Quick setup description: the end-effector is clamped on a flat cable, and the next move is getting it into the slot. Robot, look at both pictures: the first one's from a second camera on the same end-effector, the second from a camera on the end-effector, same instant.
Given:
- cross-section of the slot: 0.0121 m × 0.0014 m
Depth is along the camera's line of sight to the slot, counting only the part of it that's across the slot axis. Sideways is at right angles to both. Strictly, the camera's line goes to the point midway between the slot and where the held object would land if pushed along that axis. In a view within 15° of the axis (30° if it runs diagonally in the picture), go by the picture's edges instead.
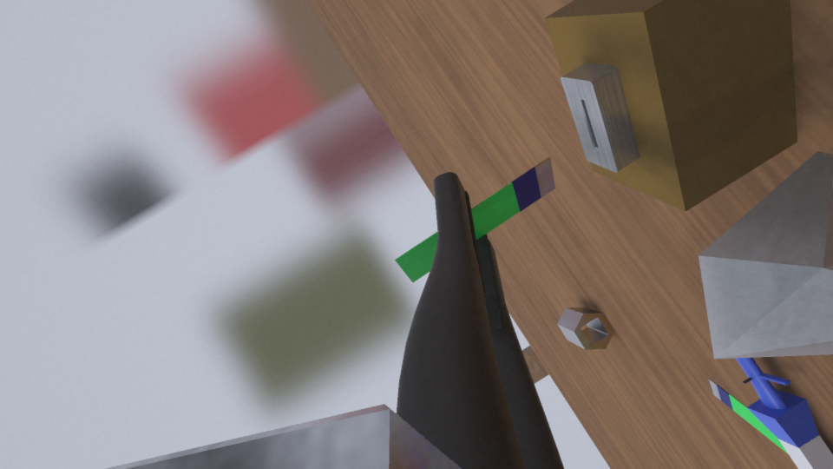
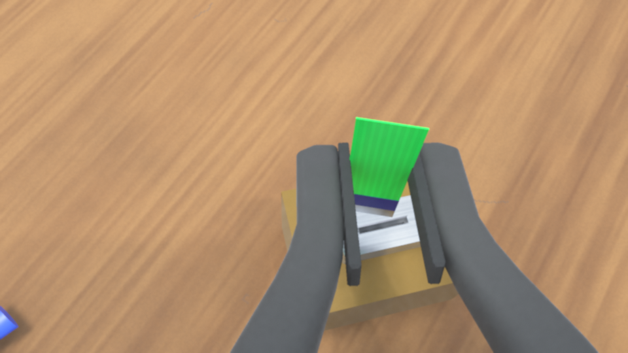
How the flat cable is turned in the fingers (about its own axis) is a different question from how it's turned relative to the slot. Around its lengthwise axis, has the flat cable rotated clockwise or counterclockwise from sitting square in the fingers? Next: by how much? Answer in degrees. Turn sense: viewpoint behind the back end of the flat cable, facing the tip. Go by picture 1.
11 degrees clockwise
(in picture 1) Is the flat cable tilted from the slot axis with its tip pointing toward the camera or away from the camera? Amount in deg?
1 degree toward
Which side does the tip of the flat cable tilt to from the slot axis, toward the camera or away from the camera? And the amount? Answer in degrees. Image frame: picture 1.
1 degree toward
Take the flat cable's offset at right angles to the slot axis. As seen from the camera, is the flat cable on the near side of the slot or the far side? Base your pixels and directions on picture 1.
far
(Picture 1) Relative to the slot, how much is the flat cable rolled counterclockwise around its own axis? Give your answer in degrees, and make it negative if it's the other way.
-23
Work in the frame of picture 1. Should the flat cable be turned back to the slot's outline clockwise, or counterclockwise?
counterclockwise
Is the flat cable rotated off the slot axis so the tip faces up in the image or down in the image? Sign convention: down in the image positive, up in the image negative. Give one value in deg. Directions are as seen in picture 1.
-2
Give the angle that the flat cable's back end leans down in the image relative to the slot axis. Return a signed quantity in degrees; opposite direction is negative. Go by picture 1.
2
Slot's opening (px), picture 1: (589, 125)
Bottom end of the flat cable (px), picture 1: (552, 173)
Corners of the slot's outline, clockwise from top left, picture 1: (579, 100), (583, 101), (598, 149), (594, 147)
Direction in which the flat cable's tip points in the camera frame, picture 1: [0.83, -0.55, 0.01]
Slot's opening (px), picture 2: (383, 224)
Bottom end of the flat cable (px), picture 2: (367, 212)
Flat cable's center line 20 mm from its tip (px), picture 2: (377, 176)
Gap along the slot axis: 11.5 mm
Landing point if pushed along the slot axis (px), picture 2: (360, 229)
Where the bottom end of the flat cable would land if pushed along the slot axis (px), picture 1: (595, 146)
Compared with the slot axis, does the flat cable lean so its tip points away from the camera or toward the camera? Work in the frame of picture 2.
Away
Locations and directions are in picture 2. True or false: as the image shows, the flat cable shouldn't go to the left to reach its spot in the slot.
True
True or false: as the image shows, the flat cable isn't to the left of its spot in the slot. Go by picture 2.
False
